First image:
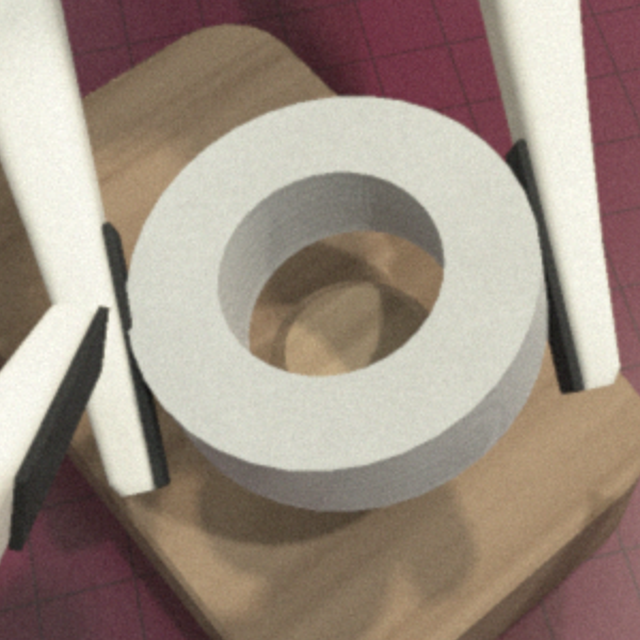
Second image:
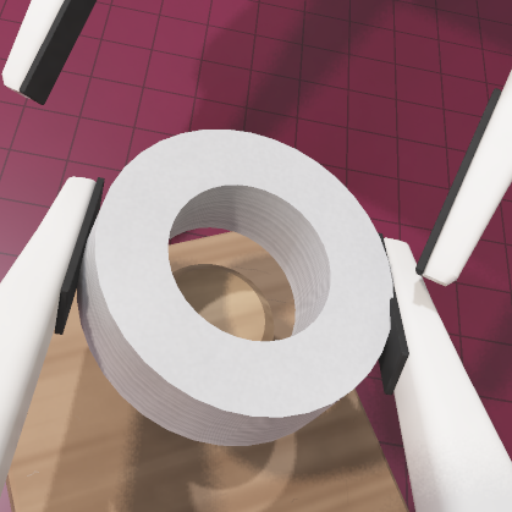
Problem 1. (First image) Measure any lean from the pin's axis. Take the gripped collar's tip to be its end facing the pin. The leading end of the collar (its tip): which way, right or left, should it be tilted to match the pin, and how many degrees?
Left, 9°

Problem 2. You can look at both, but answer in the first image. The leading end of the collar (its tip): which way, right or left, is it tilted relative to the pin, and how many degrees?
Right, 9°

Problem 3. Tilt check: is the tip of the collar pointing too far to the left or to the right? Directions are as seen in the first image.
right
